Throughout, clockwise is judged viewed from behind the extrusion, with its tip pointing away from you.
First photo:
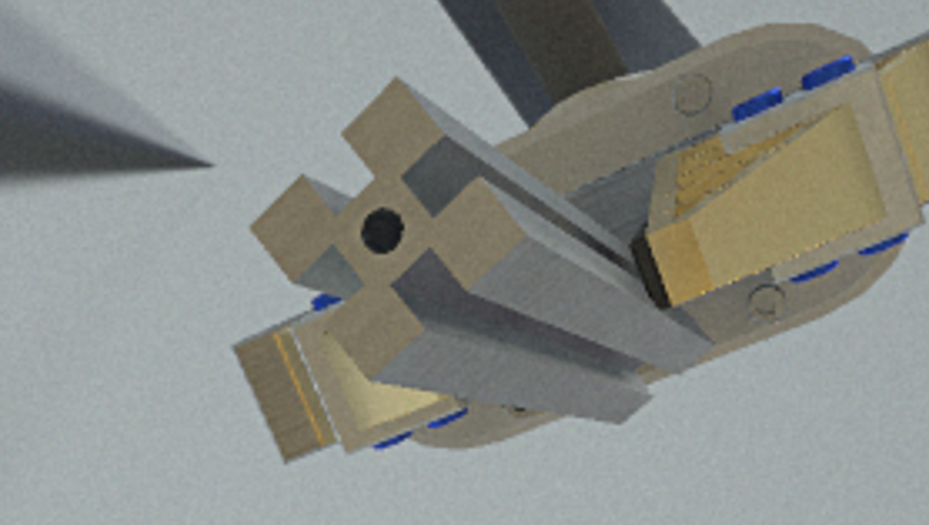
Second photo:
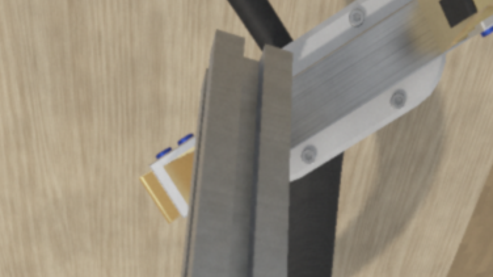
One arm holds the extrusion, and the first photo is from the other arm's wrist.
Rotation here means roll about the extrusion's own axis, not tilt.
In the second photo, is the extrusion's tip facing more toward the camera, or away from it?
away
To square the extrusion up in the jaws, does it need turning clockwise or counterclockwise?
counterclockwise
